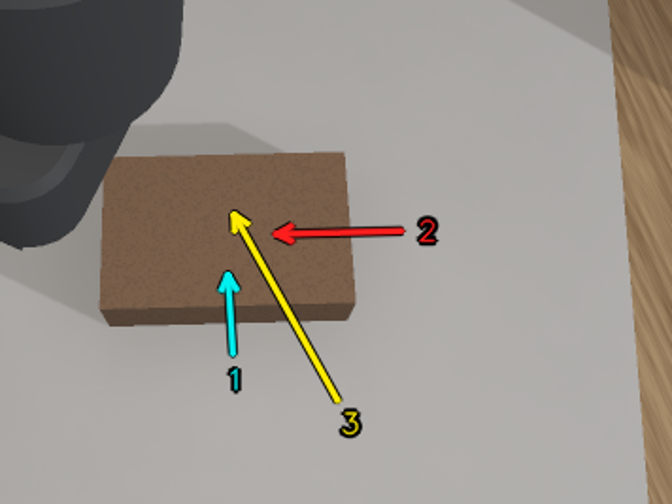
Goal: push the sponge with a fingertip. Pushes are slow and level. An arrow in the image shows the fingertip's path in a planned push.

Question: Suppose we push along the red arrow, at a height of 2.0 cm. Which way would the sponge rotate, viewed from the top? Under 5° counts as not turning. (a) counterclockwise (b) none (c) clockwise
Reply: b

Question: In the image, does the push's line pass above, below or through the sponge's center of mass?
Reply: Through it

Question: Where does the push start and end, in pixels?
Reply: From [401, 230] to [276, 234]
